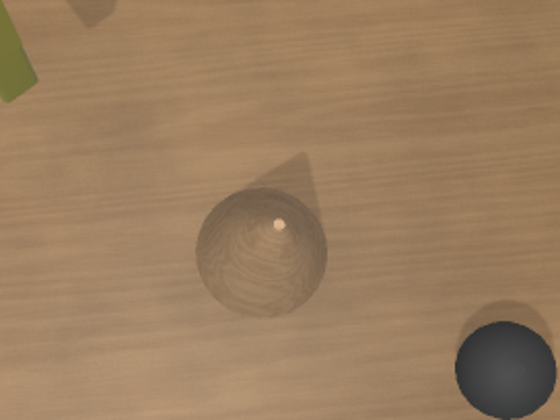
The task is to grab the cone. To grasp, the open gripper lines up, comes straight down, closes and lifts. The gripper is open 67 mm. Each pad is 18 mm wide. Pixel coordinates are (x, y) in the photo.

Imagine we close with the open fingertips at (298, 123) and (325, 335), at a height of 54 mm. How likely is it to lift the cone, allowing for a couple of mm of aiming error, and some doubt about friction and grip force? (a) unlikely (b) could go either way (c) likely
b
